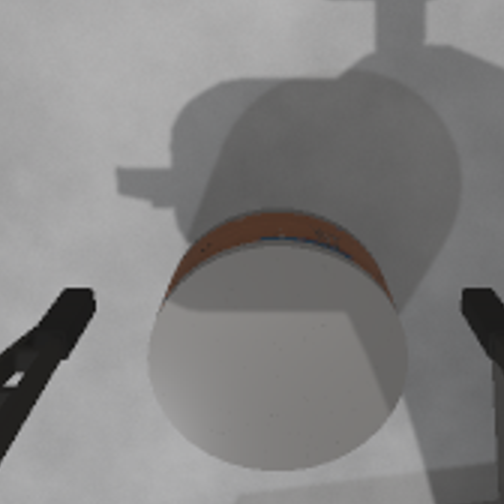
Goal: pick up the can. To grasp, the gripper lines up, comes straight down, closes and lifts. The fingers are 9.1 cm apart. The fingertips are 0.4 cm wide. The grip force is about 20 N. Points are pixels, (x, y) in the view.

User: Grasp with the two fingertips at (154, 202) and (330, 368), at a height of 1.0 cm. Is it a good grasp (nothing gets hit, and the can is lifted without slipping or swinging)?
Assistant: No.
